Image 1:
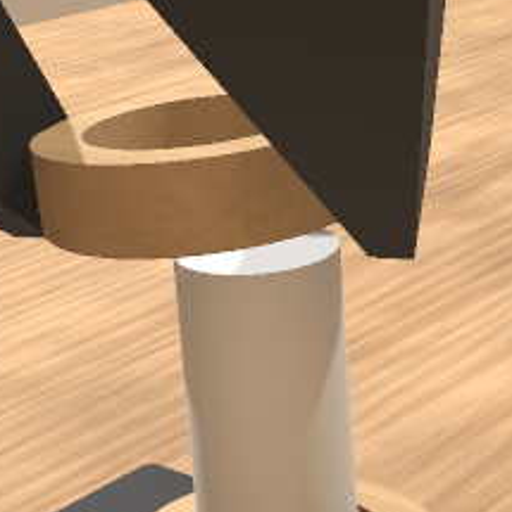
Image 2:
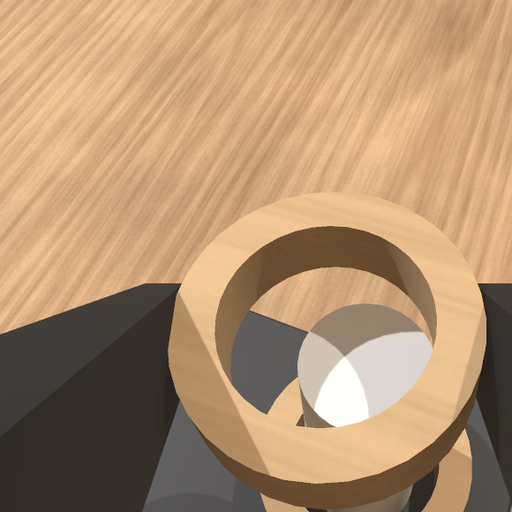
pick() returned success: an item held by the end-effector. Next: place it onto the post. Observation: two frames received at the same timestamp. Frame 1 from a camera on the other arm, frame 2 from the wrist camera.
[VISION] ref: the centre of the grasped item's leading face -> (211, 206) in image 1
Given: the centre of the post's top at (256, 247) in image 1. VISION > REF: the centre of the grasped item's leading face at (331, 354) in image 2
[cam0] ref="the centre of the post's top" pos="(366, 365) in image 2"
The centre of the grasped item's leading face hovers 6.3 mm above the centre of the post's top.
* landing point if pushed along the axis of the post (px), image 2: (332, 370)
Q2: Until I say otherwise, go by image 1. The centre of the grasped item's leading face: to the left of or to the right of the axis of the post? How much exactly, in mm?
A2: left, 6 mm
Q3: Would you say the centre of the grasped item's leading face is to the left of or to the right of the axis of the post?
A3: left
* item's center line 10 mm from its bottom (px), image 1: (202, 139)
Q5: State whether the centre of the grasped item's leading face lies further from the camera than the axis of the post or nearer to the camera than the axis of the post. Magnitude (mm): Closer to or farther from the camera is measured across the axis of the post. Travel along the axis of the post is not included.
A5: further, 1 mm
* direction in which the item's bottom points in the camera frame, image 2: [0.08, 0.63, 0.77]
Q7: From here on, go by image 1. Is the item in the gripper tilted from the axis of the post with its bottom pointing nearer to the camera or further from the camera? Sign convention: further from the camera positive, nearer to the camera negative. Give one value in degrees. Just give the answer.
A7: -1.2
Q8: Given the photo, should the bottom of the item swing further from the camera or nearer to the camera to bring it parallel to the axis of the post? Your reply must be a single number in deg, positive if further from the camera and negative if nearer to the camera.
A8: 1.2
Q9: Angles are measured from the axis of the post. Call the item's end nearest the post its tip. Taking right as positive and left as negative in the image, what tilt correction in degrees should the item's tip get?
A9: -2.9°
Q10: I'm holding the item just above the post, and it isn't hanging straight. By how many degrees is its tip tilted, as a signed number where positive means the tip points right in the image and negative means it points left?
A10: 2.9°
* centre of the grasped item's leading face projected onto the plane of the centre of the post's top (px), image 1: (215, 247)
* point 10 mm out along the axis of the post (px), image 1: (251, 180)
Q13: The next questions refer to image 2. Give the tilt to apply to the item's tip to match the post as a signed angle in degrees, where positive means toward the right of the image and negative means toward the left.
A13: -3.1°
